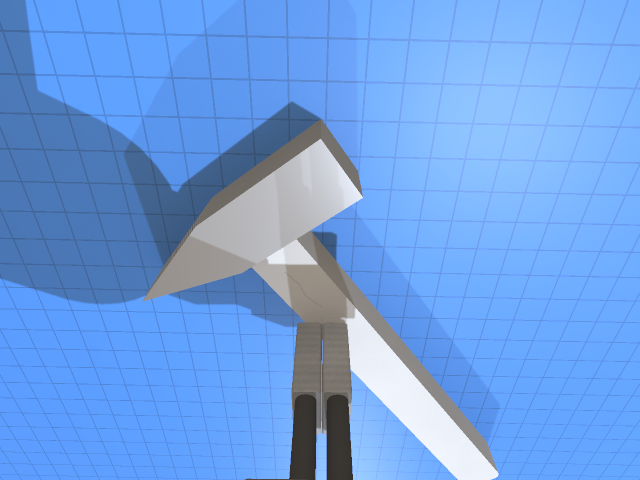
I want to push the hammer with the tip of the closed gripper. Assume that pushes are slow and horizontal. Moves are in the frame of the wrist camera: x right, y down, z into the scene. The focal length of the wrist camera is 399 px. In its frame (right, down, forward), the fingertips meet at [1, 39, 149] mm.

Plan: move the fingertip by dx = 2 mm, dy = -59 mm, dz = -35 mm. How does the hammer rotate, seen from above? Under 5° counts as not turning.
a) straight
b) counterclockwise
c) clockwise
b
